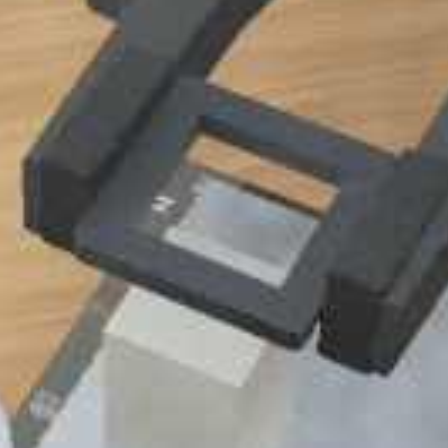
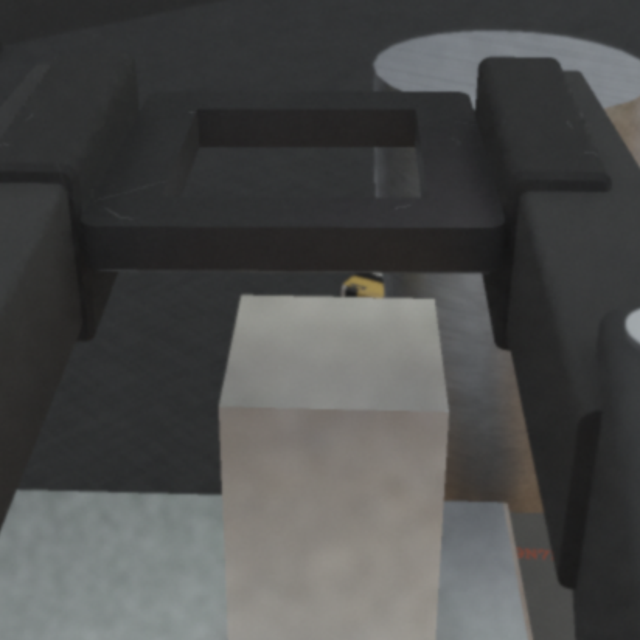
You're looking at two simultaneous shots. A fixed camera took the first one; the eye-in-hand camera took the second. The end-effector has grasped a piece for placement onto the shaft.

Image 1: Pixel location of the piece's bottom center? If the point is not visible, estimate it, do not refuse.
(237, 217)
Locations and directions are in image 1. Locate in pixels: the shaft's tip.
(204, 303)
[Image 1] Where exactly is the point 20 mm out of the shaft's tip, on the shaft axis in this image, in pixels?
(208, 212)
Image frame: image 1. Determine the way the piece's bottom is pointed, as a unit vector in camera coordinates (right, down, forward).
[0.03, 0.63, 0.78]
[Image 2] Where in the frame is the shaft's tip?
(335, 348)
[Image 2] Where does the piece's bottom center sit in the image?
(301, 190)
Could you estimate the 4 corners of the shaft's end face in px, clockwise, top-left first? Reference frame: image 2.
(241, 295), (434, 299), (448, 411), (218, 406)
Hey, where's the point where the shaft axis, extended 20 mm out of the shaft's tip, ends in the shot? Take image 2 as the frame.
(337, 165)
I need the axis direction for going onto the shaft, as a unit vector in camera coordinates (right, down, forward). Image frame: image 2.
[0.00, 0.92, 0.39]
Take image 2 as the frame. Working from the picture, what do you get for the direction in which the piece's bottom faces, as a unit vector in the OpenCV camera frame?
[0.01, 0.92, 0.39]
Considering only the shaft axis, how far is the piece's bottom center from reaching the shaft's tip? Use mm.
18 mm
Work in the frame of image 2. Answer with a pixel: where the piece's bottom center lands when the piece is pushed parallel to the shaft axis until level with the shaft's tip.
(302, 359)
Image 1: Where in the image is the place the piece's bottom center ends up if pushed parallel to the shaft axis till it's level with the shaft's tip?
(232, 301)
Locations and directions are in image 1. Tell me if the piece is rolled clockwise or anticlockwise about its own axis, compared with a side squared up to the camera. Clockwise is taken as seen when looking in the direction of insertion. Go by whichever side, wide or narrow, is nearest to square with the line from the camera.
Clockwise
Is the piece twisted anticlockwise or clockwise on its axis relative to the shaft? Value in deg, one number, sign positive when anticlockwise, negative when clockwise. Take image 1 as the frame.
0.0
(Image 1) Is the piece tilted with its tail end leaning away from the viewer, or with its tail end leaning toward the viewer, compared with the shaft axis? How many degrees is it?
0.4° toward
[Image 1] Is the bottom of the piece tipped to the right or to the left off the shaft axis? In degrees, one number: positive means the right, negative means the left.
-0.7
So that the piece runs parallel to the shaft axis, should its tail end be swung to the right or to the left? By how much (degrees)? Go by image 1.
0.7° left
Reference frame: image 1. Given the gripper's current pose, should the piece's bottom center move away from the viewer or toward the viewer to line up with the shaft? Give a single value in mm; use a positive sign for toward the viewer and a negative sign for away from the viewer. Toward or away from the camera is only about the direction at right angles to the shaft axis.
+1
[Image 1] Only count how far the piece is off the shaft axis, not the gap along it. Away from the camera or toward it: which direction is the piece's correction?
Toward the camera.
